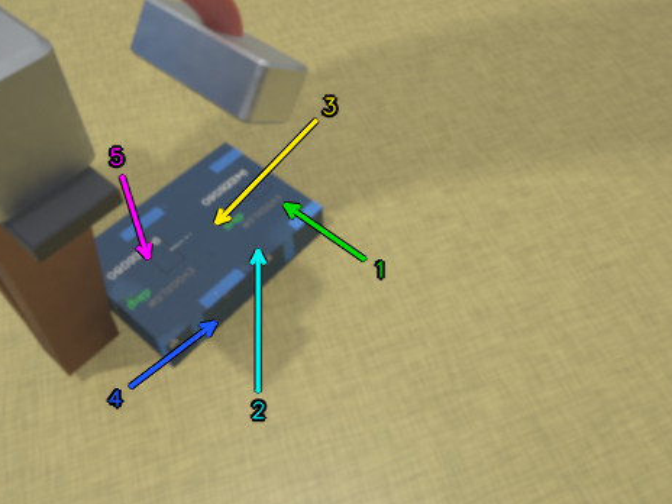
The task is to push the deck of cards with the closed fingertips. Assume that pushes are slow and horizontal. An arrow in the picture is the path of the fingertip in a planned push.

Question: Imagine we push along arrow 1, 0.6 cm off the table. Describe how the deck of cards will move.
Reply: It slides, and turns counterclockwise by about 25° (seen from above).
